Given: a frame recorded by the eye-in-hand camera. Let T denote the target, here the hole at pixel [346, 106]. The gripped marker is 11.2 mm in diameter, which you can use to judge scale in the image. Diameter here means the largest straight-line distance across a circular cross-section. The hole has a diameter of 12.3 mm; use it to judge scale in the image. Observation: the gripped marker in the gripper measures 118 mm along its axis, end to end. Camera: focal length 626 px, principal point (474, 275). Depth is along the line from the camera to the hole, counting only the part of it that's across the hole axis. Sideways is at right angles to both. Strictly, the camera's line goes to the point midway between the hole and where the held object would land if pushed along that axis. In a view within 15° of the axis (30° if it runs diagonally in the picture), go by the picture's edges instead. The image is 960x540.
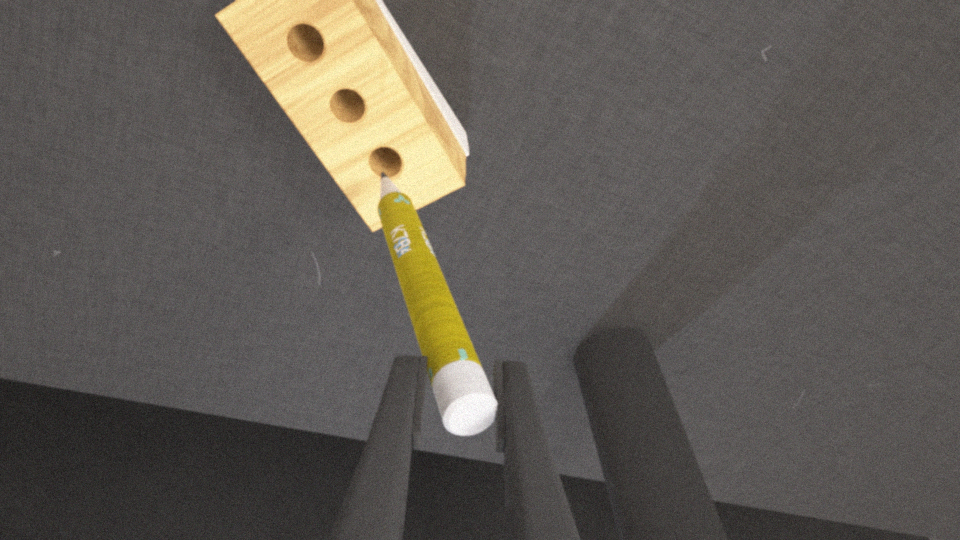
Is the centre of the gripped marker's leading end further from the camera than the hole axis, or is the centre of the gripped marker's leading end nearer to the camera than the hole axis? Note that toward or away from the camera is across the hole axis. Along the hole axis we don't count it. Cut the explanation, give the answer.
further
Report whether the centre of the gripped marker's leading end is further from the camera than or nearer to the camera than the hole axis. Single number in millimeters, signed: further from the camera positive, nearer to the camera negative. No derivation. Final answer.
11.1
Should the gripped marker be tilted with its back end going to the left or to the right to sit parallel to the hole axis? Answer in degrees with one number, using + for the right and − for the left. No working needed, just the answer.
-14
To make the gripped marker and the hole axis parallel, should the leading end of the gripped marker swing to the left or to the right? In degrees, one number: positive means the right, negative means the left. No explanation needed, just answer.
14
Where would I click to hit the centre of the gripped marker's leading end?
(382, 173)
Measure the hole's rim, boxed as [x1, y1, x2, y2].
[329, 89, 364, 123]
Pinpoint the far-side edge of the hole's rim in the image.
(341, 122)
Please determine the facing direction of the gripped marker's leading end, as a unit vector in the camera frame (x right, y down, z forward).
[-0.27, -0.53, 0.80]
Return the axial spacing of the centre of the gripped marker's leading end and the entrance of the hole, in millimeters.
15.0 mm
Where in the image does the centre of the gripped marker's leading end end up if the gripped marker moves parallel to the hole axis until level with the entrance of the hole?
(387, 156)
